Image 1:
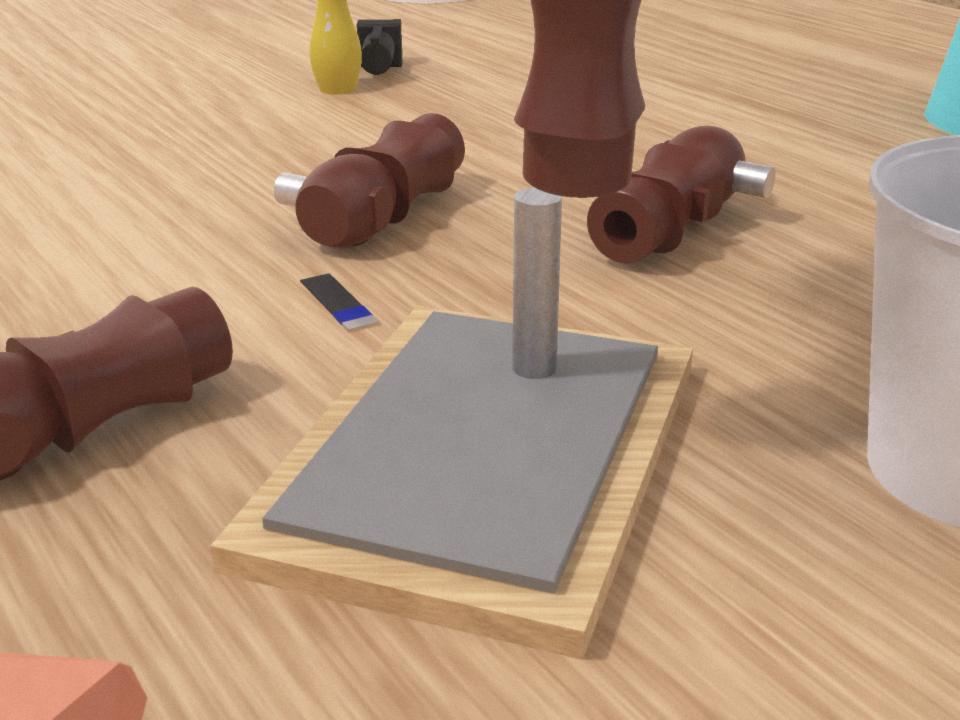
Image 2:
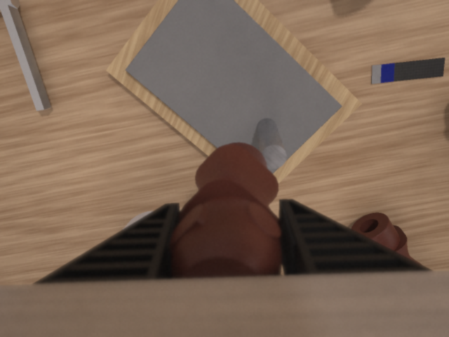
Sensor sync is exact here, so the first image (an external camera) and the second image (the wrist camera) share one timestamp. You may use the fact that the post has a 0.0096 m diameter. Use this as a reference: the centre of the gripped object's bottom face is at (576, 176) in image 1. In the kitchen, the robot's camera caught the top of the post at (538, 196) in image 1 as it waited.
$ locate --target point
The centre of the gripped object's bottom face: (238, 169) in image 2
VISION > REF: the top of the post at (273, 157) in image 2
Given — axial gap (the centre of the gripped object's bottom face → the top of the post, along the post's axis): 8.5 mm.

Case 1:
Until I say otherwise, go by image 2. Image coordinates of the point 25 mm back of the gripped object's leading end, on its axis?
(234, 201)
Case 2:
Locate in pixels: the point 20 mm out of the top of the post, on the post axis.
(279, 178)
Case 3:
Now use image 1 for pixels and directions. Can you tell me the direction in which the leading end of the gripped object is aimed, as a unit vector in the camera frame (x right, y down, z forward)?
[-0.01, 0.85, 0.53]
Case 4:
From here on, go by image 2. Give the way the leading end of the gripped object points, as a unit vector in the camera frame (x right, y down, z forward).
[0.08, -0.37, 0.92]
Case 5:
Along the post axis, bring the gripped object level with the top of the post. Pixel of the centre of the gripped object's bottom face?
(238, 160)
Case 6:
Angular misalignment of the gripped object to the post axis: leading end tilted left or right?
Right
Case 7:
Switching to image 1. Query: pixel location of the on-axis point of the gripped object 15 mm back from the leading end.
(581, 98)
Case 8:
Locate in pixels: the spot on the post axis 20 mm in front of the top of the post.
(540, 97)
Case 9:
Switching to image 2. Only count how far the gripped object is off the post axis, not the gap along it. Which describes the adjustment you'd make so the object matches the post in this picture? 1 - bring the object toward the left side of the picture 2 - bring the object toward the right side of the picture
2
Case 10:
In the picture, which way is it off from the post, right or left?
left
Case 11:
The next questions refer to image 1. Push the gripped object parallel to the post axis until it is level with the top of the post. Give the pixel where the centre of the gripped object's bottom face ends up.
(575, 218)
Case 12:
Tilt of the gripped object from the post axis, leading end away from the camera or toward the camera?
Away
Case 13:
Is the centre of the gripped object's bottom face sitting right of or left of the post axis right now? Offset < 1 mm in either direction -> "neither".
Right
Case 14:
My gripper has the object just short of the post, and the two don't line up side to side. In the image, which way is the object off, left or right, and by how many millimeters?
Right, 7.3 mm
